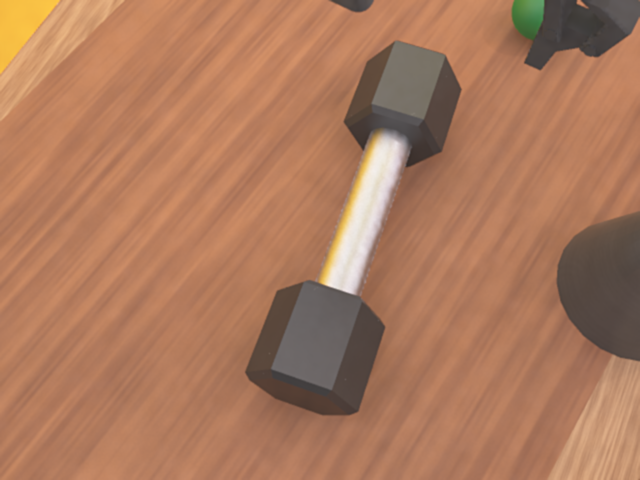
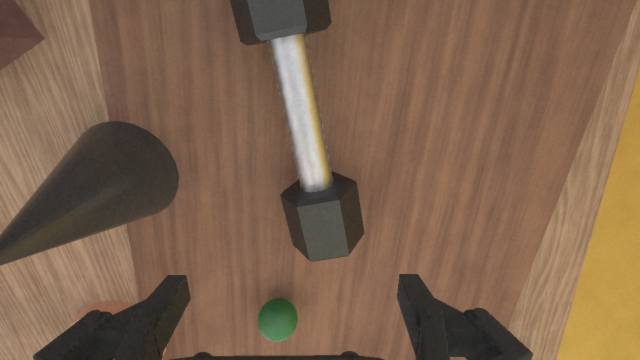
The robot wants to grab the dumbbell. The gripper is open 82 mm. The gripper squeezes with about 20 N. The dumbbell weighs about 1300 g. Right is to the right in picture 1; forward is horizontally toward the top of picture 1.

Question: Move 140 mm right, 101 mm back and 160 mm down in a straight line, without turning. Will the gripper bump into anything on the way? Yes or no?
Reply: Yes
